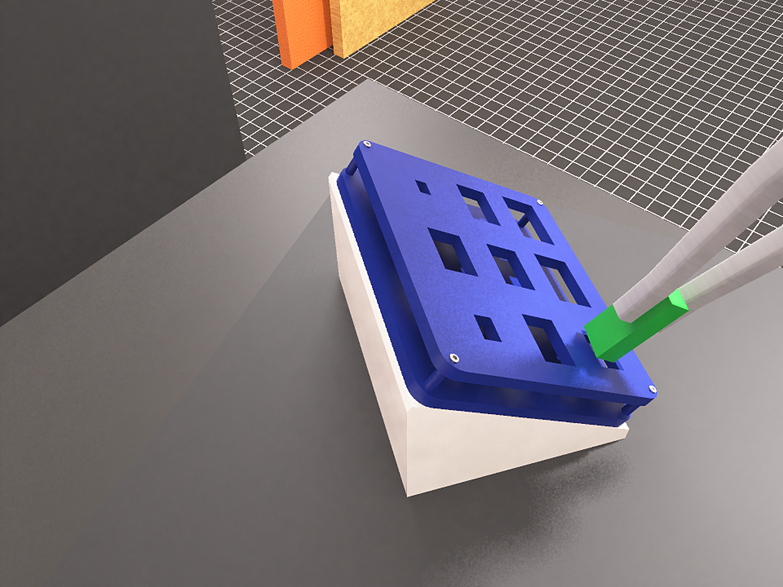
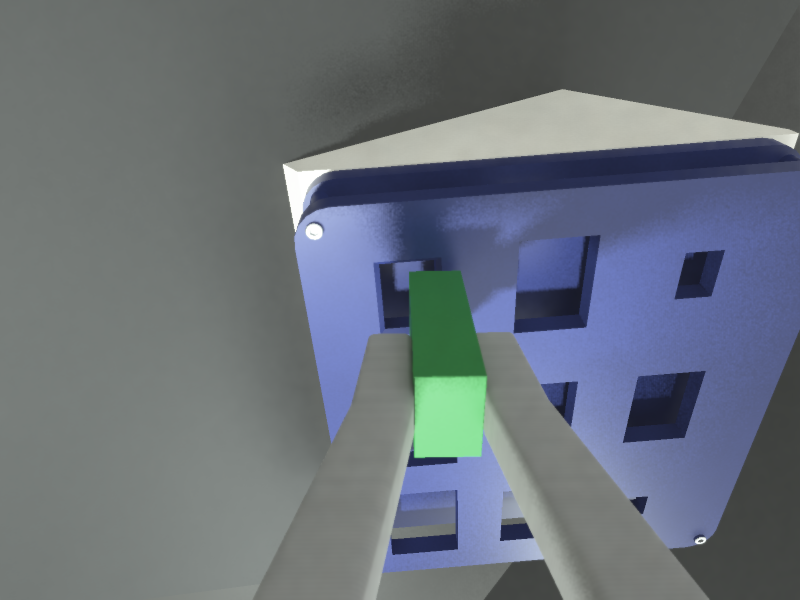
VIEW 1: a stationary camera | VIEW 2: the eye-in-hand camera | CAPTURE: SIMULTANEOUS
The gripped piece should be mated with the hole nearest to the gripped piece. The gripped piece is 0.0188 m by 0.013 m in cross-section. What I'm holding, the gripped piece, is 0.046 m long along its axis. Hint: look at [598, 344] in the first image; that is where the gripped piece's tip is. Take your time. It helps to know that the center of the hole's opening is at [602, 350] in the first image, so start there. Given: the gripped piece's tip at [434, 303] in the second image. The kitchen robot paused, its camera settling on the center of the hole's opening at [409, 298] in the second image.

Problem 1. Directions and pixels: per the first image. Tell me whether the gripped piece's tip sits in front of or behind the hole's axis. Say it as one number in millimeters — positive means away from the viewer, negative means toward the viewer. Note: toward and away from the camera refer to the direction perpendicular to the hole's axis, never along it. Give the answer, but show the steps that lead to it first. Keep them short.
The first image: leading end at [598, 344], hole at [602, 350]
The second image: leading end at [434, 303], hole at [409, 298]
Let g be the gap along the axis, d the offset away from the first image's camera, and s the offset downward in the first image
s ≈ -3.5 mm
In the first image it looks 0.5 mm out along the axis: 0.9 g + 0.44 d = 0.5
In the second image it looks 6.1 mm across the axis (right is positive): -0.88 d - 0.48 s = 6.1
Solving: g = 3.0 mm, d = -5.0 mm
Answer: -5.0
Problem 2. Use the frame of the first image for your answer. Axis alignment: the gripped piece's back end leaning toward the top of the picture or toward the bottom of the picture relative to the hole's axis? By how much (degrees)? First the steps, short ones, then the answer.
Leading end at [598, 344]
10 mm back along its center line: [613, 333]
If it were straight, that would be at [612, 331]
The difference has a component of 2.3 px toward the bottom of the picture
At about 2.12 px/mm, that's 2.3 / 2.12 = 1.1 mm
Its back end leans asin(1.1 / 10) = 6° that way, so its leading end points toward the top of the picture
Answer: 6° down
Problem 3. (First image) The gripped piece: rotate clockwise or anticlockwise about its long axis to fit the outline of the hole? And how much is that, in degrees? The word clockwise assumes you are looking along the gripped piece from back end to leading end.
3° anticlockwise
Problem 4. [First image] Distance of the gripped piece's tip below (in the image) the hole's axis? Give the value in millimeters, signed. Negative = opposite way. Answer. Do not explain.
-3.5
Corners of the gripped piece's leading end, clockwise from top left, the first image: [583, 326], [600, 331], [613, 362], [596, 357]
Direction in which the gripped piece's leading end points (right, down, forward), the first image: [-0.57, 0.57, 0.59]
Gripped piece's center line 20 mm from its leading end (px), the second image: [439, 344]
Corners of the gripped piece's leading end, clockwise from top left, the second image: [409, 271], [460, 270], [457, 334], [409, 335]
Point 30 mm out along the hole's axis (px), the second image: [418, 372]
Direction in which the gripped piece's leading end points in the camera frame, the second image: [0.00, -0.46, 0.89]
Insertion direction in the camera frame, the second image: [-0.05, -0.54, 0.84]
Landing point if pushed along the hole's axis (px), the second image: [433, 297]
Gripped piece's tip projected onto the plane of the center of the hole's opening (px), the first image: [594, 348]
